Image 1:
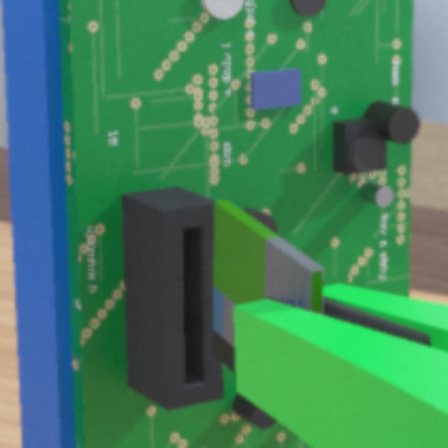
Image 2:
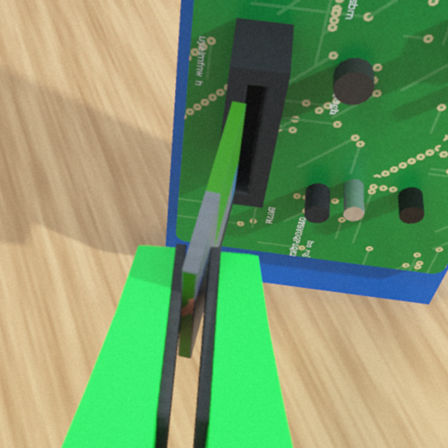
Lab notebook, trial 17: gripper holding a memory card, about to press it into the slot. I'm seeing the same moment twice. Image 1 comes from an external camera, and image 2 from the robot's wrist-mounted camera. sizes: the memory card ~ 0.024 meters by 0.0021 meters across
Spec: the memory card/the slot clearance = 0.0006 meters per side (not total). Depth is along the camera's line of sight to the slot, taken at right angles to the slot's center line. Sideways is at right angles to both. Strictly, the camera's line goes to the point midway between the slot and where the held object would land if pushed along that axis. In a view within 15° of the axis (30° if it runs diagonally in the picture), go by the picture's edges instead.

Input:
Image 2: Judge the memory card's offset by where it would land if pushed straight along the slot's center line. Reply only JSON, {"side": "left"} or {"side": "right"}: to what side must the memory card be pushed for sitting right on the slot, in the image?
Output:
{"side": "right"}

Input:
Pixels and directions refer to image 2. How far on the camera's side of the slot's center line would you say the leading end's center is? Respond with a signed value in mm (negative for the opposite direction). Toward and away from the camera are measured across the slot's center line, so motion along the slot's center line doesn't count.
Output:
8.2

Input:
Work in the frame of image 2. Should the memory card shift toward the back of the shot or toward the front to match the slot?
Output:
Toward the back

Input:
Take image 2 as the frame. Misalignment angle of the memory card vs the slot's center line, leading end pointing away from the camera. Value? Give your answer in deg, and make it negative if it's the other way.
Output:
-4

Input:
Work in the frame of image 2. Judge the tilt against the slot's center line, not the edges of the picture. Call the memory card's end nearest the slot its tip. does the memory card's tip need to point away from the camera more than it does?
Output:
yes

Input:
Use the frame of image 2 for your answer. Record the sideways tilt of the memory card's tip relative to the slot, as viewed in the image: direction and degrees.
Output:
Right, 7°
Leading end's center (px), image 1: [219, 277]
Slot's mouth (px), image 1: [194, 307]
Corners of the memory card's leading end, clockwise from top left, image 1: [213, 201], [226, 199], [225, 352], [212, 354]
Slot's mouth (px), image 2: [247, 143]
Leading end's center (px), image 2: [232, 156]
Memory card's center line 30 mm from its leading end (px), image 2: [189, 307]
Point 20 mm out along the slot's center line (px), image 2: [238, 224]
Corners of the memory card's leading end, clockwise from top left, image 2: [232, 100], [246, 103], [232, 204], [221, 202]
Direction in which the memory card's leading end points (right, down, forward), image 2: [0.25, -0.83, 0.50]
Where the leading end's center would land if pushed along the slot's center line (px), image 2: [239, 106]
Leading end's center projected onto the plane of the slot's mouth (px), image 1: [178, 258]
